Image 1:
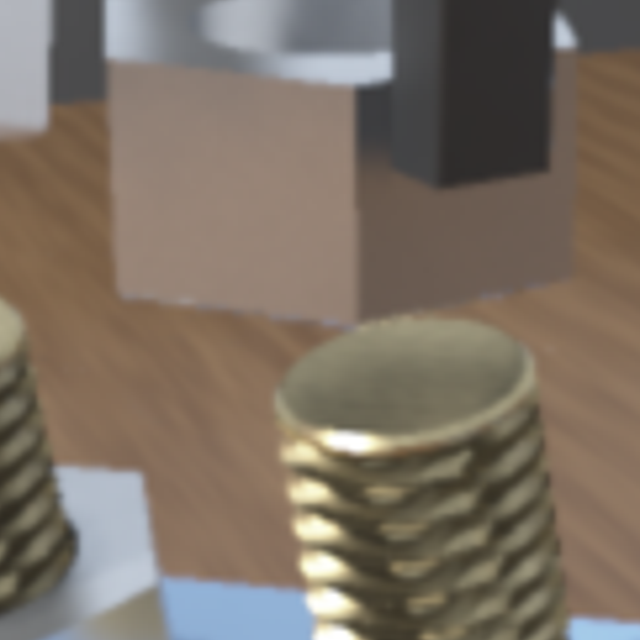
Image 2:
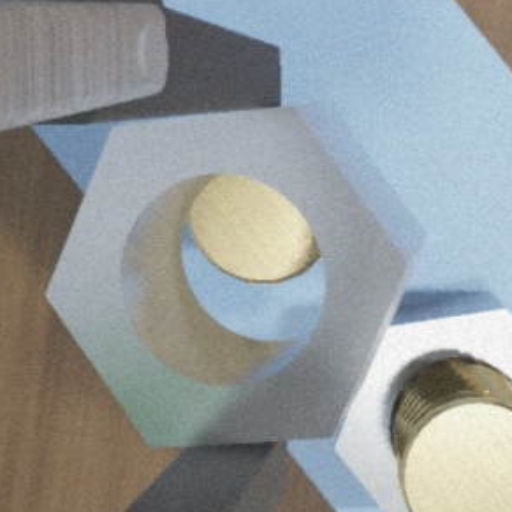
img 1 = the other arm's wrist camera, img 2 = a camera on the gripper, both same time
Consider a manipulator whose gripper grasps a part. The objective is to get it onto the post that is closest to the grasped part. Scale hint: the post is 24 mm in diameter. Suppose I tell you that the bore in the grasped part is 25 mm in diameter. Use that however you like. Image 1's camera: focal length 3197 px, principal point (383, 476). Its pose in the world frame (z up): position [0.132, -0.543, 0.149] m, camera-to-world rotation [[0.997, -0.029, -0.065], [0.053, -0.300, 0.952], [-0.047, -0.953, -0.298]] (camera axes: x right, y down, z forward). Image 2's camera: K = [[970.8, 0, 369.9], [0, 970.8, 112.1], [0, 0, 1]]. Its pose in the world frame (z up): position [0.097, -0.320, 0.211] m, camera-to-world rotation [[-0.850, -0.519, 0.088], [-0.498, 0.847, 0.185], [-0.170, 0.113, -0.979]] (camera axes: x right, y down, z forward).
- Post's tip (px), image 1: (403, 376)
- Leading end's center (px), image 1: (336, 248)
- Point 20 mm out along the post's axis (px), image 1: (371, 171)
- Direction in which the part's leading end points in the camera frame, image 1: [0.01, 0.93, 0.37]
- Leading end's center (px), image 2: (268, 250)
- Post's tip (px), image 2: (262, 206)
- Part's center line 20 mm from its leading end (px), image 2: (221, 279)
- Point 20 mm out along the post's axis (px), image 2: (247, 216)
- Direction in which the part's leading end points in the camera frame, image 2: [0.17, -0.03, 0.99]
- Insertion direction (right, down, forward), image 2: [-0.01, 0.03, 1.00]
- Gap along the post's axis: 11.5 mm
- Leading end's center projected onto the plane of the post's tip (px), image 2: (275, 242)
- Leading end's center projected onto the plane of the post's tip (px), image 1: (355, 362)

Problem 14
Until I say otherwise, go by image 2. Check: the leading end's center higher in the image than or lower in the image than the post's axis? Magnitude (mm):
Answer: Lower, 5.3 mm

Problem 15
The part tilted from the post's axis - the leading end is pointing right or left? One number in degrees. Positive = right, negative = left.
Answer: 10

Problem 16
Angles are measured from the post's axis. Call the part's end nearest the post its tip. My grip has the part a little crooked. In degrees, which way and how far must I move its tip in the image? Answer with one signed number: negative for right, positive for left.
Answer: 10°

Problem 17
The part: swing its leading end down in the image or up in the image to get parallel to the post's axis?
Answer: Down

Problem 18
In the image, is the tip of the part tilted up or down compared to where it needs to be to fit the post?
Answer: up
